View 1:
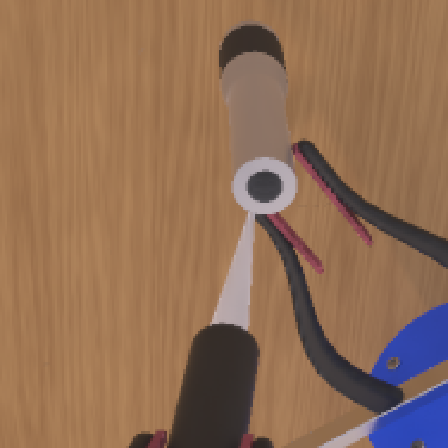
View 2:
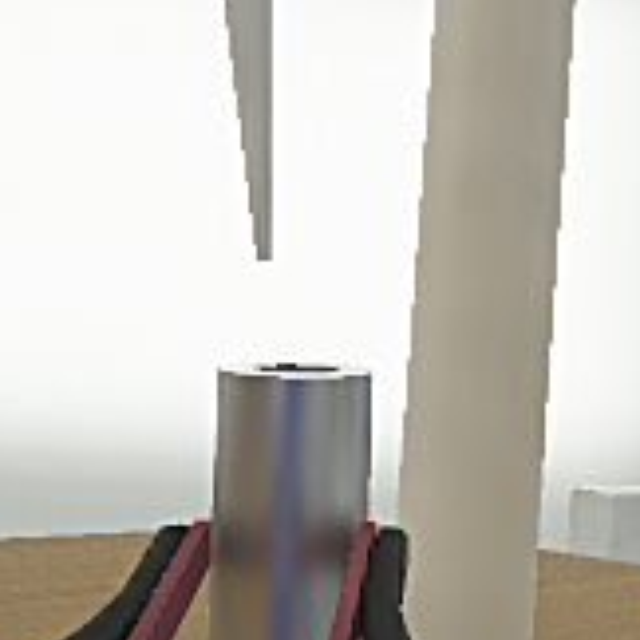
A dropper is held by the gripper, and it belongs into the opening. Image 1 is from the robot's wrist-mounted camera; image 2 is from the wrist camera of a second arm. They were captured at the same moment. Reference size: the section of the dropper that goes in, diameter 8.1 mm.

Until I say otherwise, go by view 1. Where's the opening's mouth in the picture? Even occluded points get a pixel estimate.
[264, 186]
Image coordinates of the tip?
[251, 214]
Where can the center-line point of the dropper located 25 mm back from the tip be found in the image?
[239, 274]
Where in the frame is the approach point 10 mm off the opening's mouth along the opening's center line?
[266, 207]
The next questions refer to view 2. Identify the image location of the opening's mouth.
[296, 368]
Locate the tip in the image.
[263, 260]
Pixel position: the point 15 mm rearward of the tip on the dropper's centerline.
[254, 113]
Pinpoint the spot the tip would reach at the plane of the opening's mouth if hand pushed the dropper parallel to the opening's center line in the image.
[259, 366]
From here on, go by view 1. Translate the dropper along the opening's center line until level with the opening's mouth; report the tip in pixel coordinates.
[249, 192]
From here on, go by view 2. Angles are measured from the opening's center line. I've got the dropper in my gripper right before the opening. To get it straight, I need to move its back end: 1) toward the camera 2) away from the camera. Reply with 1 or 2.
1
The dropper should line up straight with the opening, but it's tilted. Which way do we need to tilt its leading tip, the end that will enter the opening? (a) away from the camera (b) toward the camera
a
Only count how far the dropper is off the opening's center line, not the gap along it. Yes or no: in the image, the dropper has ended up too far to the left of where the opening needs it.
Yes
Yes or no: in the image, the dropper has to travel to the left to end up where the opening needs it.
No
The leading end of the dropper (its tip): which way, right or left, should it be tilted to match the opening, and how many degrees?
Left, 5.7°
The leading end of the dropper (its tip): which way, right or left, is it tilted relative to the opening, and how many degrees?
Right, 5.7°
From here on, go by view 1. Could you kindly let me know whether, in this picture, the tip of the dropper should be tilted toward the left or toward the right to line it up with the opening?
The tip should be tilted toward the left.
